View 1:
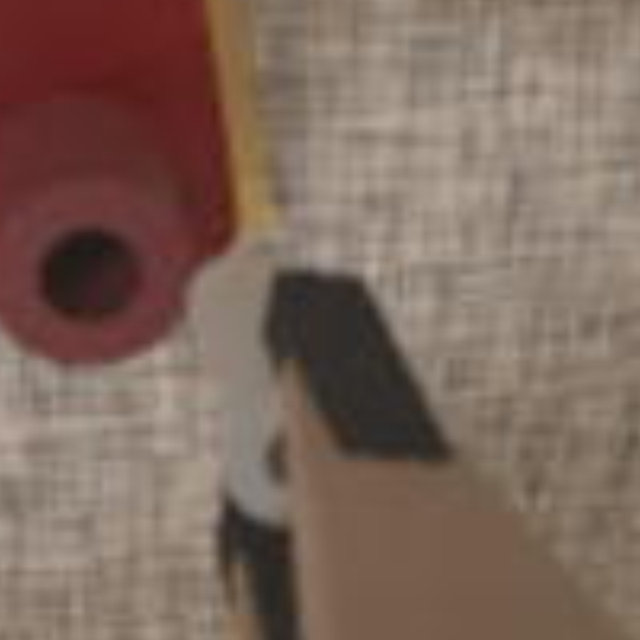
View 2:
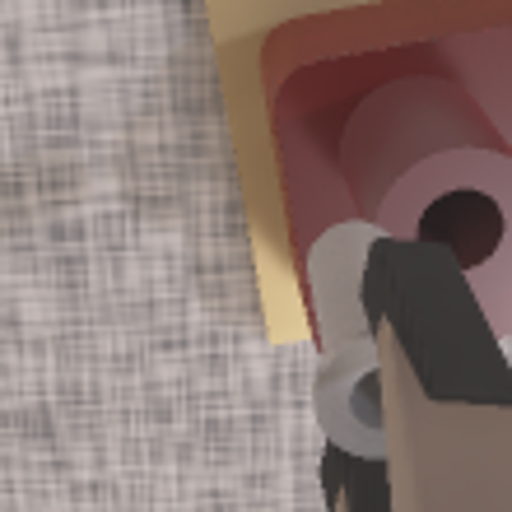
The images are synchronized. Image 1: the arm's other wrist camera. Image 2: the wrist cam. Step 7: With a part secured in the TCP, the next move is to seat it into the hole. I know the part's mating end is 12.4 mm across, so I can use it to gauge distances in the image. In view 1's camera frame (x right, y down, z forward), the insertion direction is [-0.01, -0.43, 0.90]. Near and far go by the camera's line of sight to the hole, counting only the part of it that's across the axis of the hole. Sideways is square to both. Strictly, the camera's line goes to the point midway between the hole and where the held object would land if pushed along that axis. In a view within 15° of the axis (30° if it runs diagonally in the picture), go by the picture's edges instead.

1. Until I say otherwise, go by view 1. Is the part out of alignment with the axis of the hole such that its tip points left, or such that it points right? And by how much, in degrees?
Left, 3 deg
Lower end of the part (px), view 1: (240, 299)
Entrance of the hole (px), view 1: (90, 277)
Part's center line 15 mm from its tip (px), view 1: (267, 362)
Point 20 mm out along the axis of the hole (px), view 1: (103, 358)
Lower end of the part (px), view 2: (353, 262)
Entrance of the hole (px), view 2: (460, 230)
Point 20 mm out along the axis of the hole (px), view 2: (496, 297)
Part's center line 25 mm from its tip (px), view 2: (377, 358)
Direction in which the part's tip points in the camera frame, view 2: [0.03, -0.43, 0.90]
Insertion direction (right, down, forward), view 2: [-0.01, -0.43, 0.90]
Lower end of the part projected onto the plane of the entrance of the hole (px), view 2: (344, 237)
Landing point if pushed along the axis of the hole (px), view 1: (229, 269)
